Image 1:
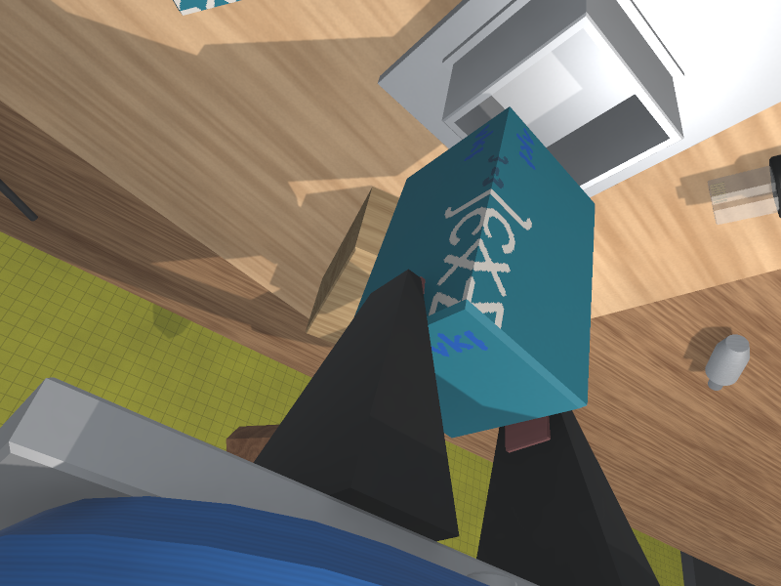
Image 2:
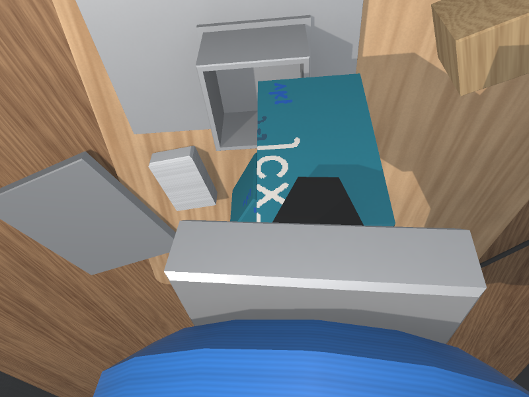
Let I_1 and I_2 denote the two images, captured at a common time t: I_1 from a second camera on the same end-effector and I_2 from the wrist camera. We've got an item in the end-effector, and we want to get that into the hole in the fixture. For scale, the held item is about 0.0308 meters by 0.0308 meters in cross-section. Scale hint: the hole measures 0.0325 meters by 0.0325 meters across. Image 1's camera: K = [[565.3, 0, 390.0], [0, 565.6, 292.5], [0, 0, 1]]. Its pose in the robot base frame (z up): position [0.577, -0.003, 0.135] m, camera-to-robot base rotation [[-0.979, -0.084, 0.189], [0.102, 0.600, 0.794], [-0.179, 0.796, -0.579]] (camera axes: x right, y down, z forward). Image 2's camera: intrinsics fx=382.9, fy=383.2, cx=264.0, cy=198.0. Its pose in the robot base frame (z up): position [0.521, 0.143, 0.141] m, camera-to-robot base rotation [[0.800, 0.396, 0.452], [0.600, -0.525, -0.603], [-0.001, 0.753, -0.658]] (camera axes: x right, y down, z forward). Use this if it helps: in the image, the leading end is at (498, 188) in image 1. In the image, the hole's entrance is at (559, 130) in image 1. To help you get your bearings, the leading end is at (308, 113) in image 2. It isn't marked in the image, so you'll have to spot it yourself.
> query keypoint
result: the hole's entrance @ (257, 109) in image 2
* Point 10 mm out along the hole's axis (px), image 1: (558, 160)
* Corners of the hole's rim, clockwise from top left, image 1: (453, 122), (583, 27), (670, 138), (541, 205)
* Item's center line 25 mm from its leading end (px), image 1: (482, 264)
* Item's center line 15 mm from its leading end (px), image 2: (311, 146)
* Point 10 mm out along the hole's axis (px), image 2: (257, 127)
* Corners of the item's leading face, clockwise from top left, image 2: (261, 81), (356, 74), (347, 140), (268, 146)
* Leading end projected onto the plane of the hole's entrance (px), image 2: (306, 103)
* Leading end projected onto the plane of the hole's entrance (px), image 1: (500, 171)
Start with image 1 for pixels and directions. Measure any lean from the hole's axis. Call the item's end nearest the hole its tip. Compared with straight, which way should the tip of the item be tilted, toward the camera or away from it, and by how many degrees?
Toward the camera, 5°
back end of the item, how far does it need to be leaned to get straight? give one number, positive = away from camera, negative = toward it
+5°
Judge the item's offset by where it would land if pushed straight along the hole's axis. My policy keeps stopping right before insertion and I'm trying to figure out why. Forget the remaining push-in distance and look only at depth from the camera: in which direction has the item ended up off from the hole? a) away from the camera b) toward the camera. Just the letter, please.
a
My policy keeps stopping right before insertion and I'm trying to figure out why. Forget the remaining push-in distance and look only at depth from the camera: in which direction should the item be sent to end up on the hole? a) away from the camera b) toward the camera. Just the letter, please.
b
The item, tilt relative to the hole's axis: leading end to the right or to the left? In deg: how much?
4 deg right
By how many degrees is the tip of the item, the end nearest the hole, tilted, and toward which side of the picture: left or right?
4° to the right
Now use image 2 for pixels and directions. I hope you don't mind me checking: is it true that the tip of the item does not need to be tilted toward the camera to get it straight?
Yes
